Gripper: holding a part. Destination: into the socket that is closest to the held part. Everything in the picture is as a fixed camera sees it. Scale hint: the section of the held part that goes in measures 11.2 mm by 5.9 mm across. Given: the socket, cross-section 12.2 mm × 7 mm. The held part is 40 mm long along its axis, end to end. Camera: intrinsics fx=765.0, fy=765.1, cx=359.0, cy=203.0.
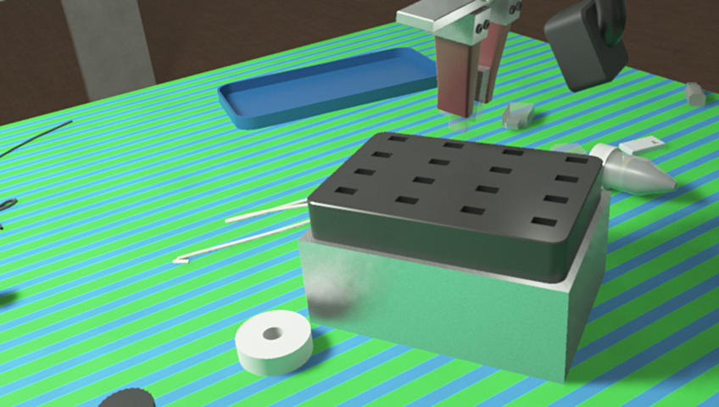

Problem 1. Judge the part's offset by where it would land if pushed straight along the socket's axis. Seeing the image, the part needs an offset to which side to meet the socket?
The left
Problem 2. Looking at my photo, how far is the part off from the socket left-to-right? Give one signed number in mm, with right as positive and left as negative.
+3.3 mm
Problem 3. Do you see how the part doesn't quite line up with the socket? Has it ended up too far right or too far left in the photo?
It's ended up too far right.
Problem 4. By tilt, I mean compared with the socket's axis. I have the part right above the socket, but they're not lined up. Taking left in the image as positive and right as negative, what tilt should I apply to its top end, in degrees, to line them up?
10°
